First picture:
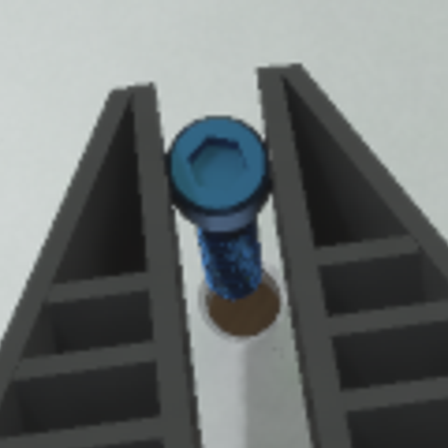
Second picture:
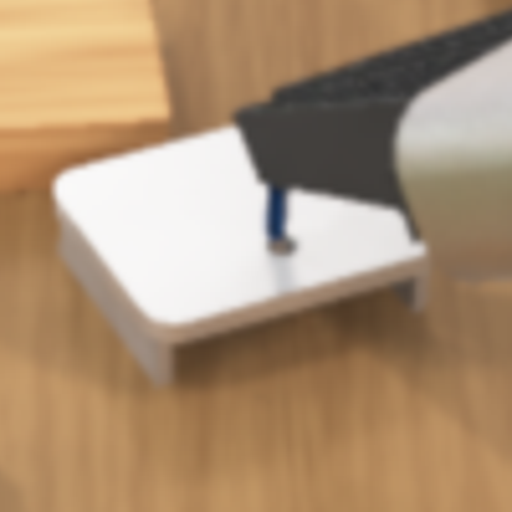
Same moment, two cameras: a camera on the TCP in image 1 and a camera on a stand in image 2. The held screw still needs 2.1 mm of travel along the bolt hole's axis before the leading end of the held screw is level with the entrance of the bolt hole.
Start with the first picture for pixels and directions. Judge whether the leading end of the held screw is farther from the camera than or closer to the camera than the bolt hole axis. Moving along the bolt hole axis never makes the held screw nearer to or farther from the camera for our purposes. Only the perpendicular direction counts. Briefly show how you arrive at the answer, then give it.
The first picture: leading end at x=234, y=272, bolt hole at x=243, y=298
The second picture: leading end at x=275, y=233, bolt hole at x=282, y=244
Let g be the gap along the axis, d the offset away from the first picture's camera, and s the offset to the right in the first picture
s ≈ -0.5 mm
In the first picture it looks 2.2 mm out along the axis: 0.26 g + 0.97 d = 2.2
In the second picture it looks 2.2 mm out along the axis: 0.8 g + 0.41 d + 0.44 s = 2.2
Solving: g = 2.2 mm, d = 1.7 mm
Final answer: farther
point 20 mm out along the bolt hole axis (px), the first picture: x=234, y=230
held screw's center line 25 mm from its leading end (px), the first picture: x=220, y=182
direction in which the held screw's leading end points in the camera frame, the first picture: [0.06, 0.40, 0.91]
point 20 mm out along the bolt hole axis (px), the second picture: x=287, y=162
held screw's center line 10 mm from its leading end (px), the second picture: x=277, y=193
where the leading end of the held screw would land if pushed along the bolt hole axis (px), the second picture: x=274, y=242
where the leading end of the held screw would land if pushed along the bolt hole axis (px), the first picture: x=234, y=279
